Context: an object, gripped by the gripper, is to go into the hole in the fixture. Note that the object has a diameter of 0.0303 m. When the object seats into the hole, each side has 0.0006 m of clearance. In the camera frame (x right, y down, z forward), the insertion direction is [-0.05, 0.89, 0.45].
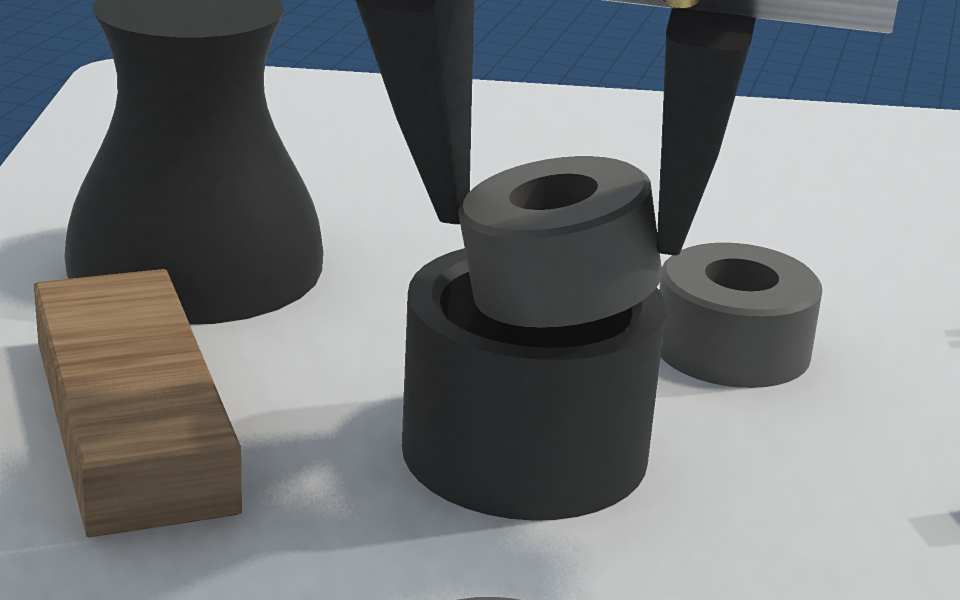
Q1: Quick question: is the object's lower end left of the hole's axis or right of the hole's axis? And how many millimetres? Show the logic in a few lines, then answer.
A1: Lower end at [567, 282], hole at [536, 296]
Gap along the axis ≈ 4.7 mm
Pushed straight in, it lands at [565, 308]
Its miss has a component of 29.4 px right
Scale that way ≈ 6.2 px/mm
Offset = 29.4 / 6.2 = 4.7 mm
Answer: right, 4.7 mm
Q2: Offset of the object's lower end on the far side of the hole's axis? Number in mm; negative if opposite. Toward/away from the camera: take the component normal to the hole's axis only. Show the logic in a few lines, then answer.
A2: Lower end at [567, 282], hole at [536, 296]
Gap along the axis ≈ 4.7 mm
Pushed straight in, it lands at [565, 308]
Its miss has a component of 9.5 px closer to the camera
Scale that way ≈ 2.81 px/mm
Offset = 9.5 / 2.81 = 3.4 mm
Answer: -3.4
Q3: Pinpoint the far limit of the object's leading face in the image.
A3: [570, 243]
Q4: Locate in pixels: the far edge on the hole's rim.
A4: [540, 255]
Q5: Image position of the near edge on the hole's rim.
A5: [532, 342]
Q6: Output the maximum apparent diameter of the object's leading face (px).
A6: 190 px
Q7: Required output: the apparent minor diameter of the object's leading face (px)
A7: 81 px
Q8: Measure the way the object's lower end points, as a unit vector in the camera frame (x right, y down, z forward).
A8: [0.16, 0.89, 0.43]
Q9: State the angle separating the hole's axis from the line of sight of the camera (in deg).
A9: 63 degrees
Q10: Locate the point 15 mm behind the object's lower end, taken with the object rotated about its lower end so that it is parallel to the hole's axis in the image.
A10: [575, 196]
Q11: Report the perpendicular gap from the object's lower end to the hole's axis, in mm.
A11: 5.8 mm
